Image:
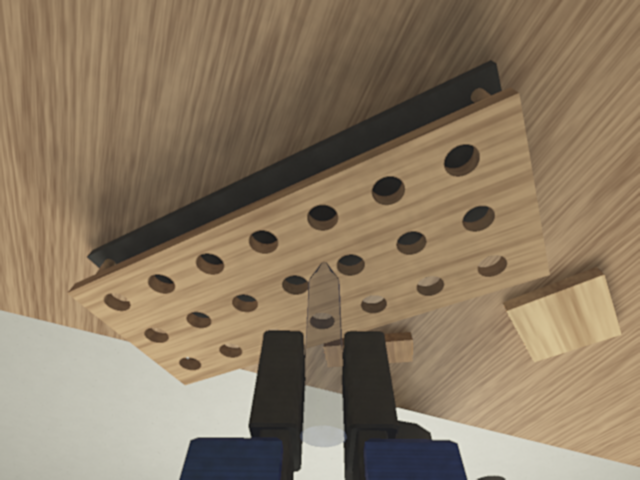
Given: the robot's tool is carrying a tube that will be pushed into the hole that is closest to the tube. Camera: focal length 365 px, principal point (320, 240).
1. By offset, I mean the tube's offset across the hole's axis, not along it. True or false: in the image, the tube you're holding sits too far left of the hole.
False
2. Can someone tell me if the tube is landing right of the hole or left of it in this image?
It's landing right of it.
